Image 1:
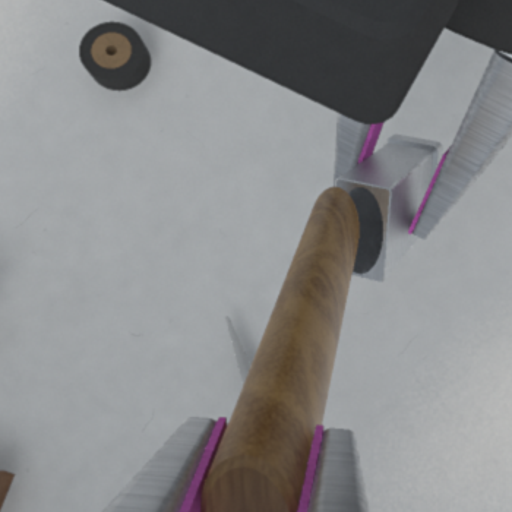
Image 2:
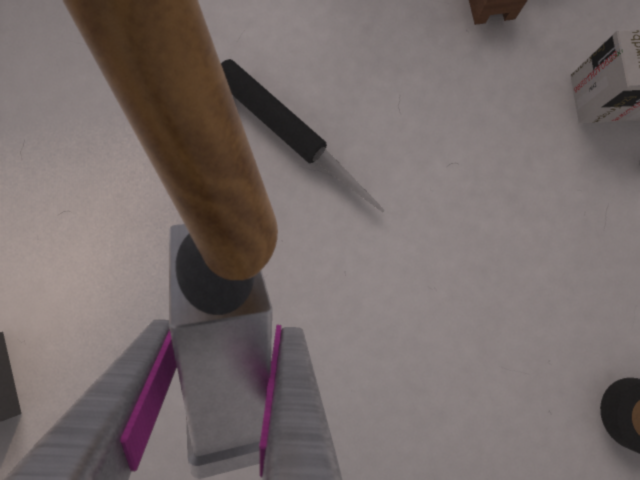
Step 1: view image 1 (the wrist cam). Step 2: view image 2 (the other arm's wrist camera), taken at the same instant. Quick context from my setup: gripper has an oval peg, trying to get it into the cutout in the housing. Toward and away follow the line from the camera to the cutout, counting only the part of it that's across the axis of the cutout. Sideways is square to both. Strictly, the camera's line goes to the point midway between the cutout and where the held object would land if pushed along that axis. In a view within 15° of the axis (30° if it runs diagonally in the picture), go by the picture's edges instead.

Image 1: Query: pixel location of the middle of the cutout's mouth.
(360, 232)

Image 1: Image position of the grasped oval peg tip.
(334, 231)

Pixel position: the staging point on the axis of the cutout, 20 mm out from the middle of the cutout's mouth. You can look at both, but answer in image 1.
(335, 255)

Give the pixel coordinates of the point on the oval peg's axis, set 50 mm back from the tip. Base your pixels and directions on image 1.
(310, 315)

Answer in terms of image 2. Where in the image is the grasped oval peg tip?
(239, 233)

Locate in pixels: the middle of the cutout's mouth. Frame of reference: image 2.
(215, 263)

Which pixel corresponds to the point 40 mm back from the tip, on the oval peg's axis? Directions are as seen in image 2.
(146, 23)

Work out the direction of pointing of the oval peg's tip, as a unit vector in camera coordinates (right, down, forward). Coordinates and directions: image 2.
[0.21, 0.75, 0.62]

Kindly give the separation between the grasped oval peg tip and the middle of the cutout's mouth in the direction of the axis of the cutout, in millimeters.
10 mm

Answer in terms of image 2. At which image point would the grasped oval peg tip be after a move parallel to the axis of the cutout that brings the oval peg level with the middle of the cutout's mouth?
(240, 268)

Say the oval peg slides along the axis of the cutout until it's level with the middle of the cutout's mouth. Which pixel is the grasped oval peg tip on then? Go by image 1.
(346, 220)

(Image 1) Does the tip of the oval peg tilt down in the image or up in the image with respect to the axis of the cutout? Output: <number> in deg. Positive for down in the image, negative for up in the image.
-14

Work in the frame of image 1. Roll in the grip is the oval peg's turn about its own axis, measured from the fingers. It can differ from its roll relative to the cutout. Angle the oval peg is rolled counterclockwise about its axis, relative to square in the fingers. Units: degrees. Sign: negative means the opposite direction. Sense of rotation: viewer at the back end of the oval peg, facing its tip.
-1

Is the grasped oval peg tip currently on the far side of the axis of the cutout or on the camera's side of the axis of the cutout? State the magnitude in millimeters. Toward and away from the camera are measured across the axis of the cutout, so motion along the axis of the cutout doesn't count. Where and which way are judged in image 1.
far side, 1 mm

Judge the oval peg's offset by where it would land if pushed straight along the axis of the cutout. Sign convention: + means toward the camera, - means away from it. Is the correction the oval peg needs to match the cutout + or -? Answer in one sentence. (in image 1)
The correction is +.

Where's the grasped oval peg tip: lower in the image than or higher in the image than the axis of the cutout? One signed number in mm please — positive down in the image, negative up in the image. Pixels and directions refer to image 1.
-6

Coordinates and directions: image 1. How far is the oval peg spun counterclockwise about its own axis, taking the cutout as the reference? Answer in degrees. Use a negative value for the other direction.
-1

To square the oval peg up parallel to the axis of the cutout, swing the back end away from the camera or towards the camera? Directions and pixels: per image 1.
away

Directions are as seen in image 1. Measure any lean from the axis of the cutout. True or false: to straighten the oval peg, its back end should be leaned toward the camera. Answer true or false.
false

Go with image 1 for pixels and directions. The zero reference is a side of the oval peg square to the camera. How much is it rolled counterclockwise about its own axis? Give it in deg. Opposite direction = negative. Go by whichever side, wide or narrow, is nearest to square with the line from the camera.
12
